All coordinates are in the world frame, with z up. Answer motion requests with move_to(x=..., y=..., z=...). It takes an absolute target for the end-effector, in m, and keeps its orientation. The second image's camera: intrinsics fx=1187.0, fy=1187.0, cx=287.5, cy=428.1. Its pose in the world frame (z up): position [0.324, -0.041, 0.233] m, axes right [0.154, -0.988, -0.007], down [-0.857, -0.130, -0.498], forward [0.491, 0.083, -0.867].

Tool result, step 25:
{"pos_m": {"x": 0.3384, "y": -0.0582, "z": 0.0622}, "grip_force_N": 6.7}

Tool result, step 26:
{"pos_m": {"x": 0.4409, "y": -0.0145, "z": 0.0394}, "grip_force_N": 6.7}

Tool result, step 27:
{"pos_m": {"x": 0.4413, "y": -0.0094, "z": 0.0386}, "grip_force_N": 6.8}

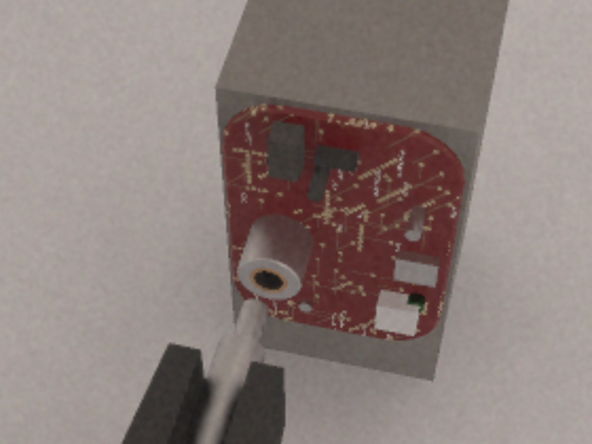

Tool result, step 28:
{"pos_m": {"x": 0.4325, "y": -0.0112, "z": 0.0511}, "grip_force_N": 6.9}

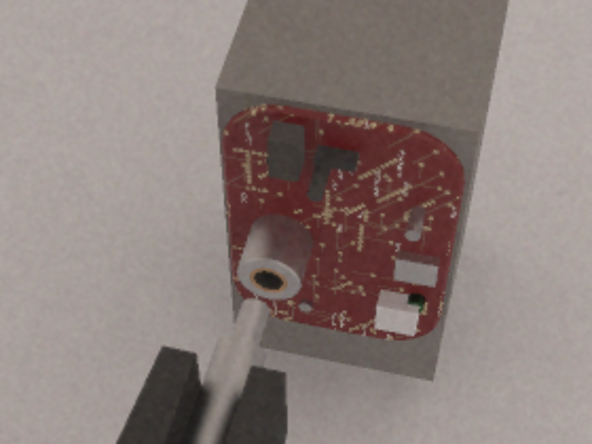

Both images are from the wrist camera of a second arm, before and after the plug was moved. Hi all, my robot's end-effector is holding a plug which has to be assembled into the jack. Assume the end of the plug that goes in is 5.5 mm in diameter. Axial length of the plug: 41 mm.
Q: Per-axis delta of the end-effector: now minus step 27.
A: {"x": -0.0088, "y": -0.0018, "z": 0.0125}

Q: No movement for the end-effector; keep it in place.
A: move_to(x=0.4325, y=-0.0112, z=0.0511)
